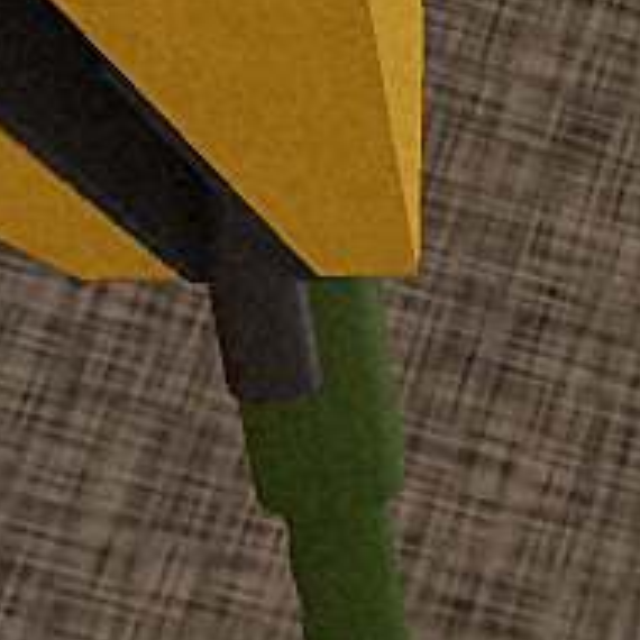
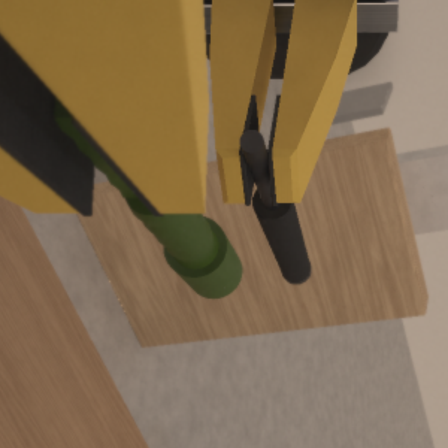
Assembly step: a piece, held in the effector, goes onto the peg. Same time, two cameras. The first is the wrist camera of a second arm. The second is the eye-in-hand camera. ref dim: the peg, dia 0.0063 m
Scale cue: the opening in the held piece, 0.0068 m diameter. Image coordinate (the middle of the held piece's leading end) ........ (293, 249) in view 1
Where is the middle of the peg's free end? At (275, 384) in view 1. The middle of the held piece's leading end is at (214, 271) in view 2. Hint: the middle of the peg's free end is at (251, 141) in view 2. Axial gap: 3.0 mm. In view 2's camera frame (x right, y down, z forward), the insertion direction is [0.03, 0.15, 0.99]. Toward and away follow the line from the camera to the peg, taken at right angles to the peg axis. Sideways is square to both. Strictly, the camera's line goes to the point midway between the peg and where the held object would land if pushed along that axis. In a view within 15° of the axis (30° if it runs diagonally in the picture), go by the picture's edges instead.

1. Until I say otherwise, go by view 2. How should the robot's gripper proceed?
Move the piece 23.4 mm right and 27.3 mm away from the camera. Then guide it straight on.
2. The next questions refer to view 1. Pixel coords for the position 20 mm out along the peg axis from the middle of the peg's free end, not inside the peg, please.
(320, 631)
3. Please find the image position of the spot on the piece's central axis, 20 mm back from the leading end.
(327, 456)
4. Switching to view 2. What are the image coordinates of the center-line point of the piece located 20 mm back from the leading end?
(197, 249)
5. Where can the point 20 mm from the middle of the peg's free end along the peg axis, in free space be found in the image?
(239, 106)
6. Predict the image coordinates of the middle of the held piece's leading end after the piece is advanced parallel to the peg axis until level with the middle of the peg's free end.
(216, 274)
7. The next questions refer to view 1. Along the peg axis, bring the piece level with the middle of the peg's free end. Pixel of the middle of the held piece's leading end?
(287, 216)
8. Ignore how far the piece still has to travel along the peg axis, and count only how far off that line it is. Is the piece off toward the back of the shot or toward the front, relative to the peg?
Toward the back
